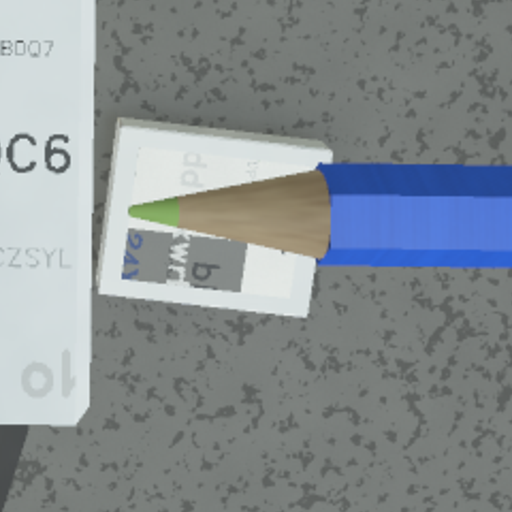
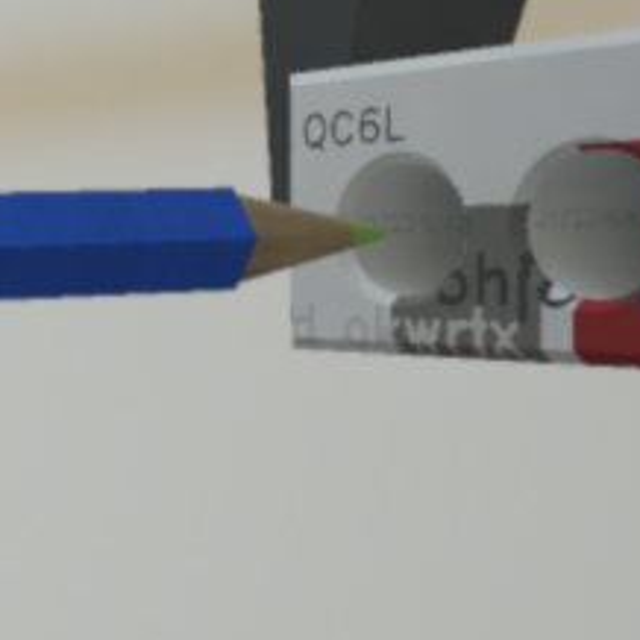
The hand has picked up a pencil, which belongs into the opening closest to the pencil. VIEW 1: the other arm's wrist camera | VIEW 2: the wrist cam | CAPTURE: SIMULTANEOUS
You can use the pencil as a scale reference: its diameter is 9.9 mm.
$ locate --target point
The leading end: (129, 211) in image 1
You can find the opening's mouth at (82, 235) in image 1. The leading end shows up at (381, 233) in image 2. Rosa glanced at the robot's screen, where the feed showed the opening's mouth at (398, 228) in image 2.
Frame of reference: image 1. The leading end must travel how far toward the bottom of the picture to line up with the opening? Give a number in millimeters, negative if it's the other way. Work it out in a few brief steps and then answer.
Leading end at (129, 211), opening at (82, 235)
Gap along the axis ≈ 4.5 mm
Pushed straight in, it lands at (82, 210)
Its miss has a component of 25.0 px toward the top of the picture
Scale that way ≈ 10.54 px/mm
Offset = 25.0 / 10.54 = 2.4 mm
Answer: 2.4
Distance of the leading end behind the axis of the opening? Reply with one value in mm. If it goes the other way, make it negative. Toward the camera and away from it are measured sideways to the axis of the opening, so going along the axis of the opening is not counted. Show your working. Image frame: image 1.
Image 1: leading end at (129, 211), opening at (82, 235)
Image 2: leading end at (381, 233), opening at (398, 228)
Let g be the gap along the axis, d the offset away from image 1's camera, and s the offset downward in image 1
s ≈ -2.4 mm
In image 1 it looks 4.5 mm out along the axis: 1.0 g - 0.05 d = 4.5
In image 2 it looks 0.4 mm across the axis (down is positive): 0.99 d - 0.13 s = 0.4
Solving: g = 4.5 mm, d = 0.1 mm
Answer: 0.1
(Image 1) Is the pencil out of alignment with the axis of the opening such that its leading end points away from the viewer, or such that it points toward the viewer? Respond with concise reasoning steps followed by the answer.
Leading end at (129, 211)
30 mm back along its center line: (437, 215)
If it were straight, that would be at (441, 216)
The difference has a component of 3.8 px away from the viewer
At about 3.54 px/mm, that's 3.8 / 3.54 = 1.1 mm
Its tail end leans asin(1.1 / 30) = 2° that way, so its leading end points toward the viewer
Answer: Toward
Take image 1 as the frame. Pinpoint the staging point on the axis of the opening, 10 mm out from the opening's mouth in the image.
(186, 237)
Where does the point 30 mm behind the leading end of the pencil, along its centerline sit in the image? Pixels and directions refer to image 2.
(97, 243)
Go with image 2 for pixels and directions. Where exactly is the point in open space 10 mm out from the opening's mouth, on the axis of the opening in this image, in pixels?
(310, 227)
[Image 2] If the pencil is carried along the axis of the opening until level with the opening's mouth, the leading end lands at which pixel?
(421, 234)
